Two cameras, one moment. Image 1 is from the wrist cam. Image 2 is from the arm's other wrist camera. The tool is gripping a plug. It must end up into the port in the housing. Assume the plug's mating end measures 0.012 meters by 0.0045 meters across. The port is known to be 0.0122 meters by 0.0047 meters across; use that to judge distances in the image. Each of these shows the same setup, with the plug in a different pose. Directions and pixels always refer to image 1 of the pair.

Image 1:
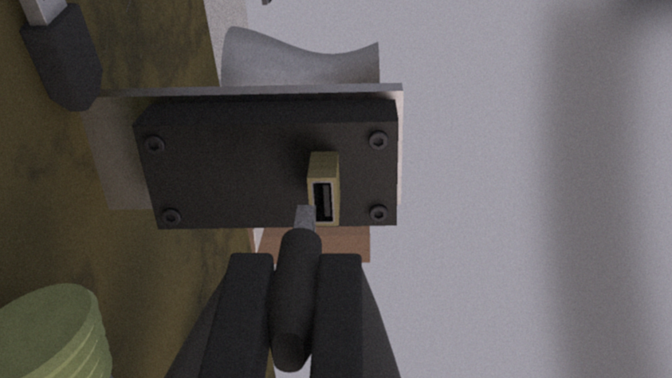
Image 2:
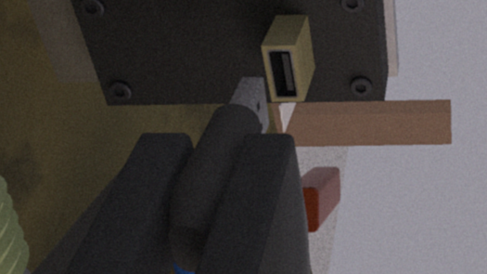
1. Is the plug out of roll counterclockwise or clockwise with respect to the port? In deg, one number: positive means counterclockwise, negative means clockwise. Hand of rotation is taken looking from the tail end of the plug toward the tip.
-3.1

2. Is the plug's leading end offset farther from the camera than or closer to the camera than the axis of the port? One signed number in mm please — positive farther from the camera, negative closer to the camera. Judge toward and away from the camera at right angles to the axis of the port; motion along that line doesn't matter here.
+0.6
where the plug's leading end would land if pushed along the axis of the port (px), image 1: (309,202)

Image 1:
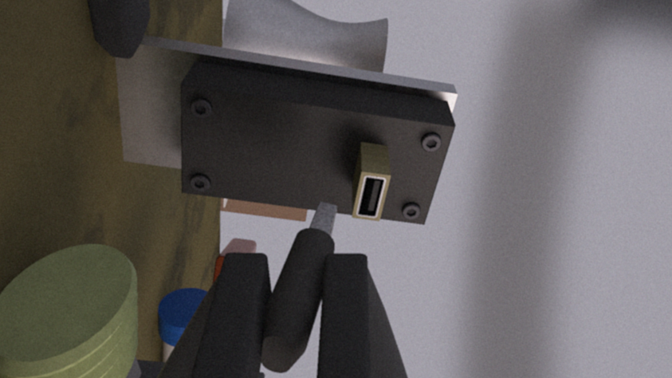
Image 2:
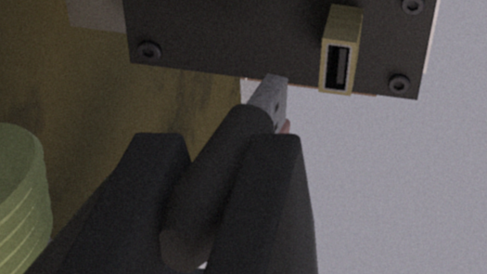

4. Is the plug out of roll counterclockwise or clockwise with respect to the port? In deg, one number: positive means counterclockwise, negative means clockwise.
-0.4

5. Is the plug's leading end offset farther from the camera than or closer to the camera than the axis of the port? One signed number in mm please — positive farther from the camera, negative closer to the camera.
+0.7
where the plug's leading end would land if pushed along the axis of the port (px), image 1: (326,199)

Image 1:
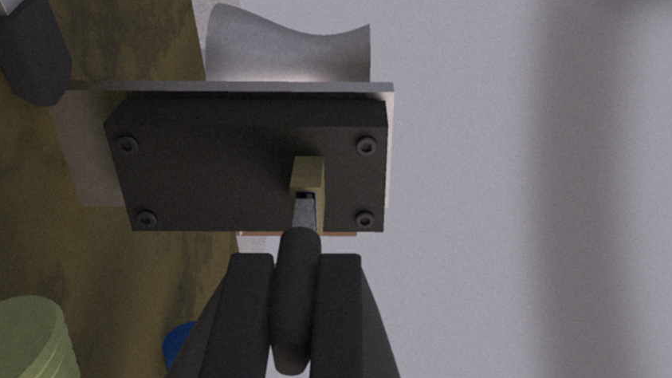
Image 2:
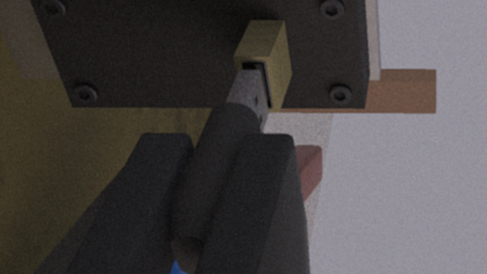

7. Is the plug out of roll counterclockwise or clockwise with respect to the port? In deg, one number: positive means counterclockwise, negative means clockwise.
0.0

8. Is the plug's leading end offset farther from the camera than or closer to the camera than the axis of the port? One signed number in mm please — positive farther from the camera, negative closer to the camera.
-0.1
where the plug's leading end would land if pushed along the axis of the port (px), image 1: (306,211)

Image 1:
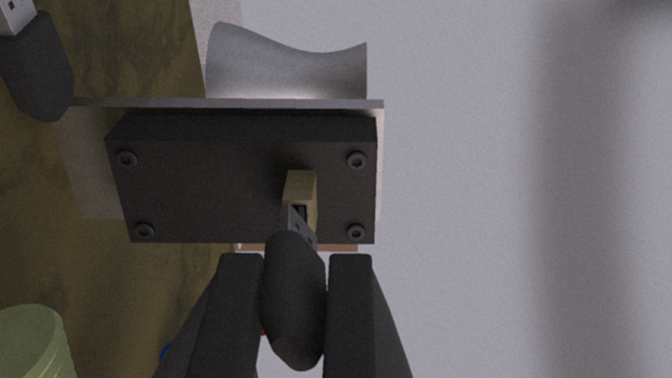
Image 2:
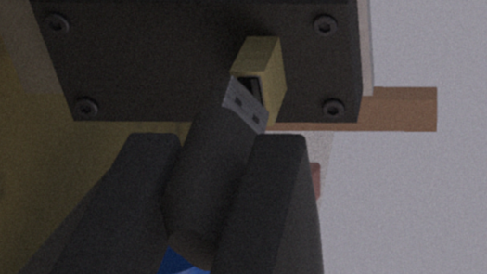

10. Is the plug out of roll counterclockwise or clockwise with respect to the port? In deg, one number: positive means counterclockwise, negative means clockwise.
+31.4

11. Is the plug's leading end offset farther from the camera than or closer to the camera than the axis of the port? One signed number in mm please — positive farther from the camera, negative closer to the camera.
-3.8
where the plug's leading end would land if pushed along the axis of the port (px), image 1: (297,212)

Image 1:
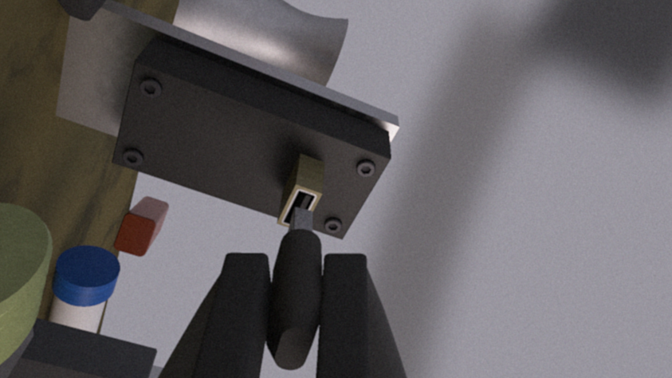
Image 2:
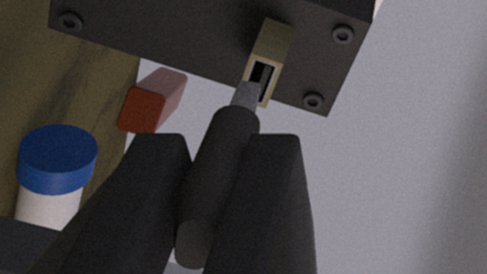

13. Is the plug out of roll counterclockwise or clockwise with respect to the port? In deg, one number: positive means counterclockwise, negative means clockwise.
+7.6

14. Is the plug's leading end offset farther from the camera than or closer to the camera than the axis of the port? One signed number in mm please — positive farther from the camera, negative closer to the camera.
-4.4
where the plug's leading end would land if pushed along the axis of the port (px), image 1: (302,196)
